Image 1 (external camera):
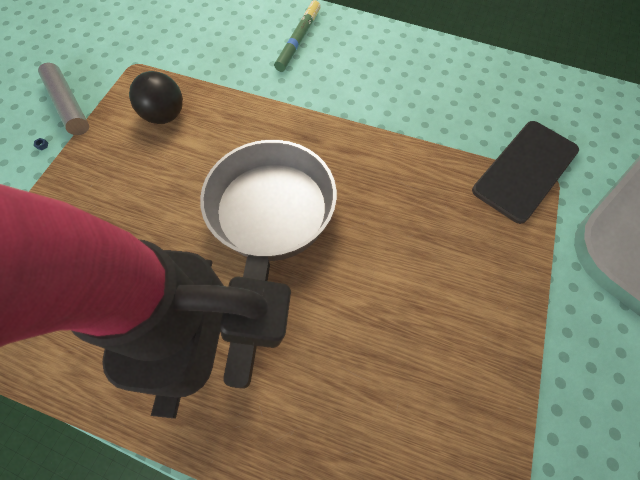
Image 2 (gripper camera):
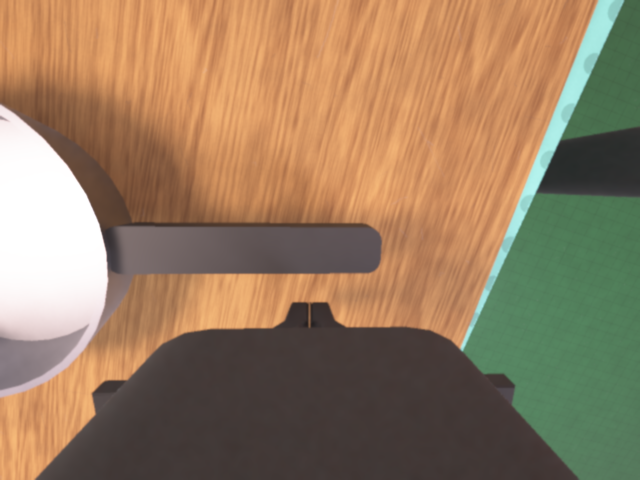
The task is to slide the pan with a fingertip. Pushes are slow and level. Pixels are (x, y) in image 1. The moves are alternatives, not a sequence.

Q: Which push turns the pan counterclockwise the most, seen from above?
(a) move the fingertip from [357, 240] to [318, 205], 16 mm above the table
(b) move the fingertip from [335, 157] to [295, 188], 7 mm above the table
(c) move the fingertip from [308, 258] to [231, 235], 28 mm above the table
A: (a)

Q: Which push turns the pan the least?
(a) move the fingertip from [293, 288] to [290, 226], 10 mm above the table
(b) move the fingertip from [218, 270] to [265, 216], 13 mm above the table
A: (b)

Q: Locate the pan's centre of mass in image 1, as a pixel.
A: [269, 212]
